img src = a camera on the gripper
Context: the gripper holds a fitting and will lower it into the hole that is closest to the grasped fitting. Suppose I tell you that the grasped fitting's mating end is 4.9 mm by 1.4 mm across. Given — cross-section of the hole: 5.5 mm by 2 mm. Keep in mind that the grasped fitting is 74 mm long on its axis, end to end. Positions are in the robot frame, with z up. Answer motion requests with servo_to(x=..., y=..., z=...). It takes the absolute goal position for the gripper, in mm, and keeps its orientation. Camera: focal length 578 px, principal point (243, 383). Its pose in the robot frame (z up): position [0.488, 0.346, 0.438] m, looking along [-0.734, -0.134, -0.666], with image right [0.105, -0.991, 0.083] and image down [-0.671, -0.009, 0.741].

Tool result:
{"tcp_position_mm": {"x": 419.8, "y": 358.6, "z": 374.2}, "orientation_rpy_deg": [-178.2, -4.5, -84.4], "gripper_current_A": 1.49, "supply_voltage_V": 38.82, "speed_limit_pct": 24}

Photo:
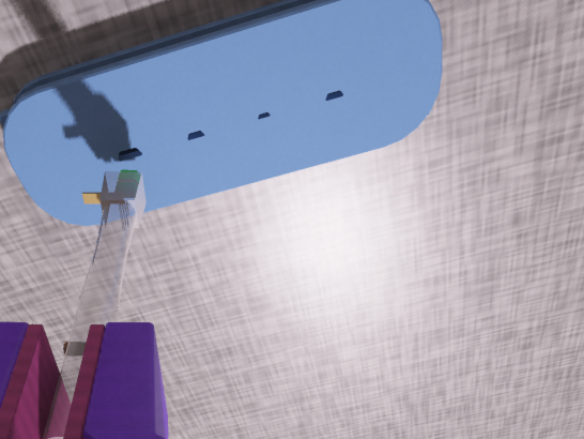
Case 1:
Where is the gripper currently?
{"x": 419.8, "y": 358.6, "z": 374.2}
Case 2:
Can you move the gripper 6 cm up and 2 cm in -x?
servo_to(x=399.8, y=358.6, z=434.2)
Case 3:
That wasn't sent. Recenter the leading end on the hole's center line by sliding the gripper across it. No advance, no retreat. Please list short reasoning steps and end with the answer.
Now at {"x": 419.8, "y": 358.6, "z": 374.2}
Move by {"x": 2.9, "y": 0.1, "z": 0.0}
x: 419.8 + 2.9 = 422.7
y: 358.6 + 0.1 = 358.7
z: 374.2 + 0.0 = 374.2
Answer: servo_to(x=422.7, y=358.7, z=374.2)
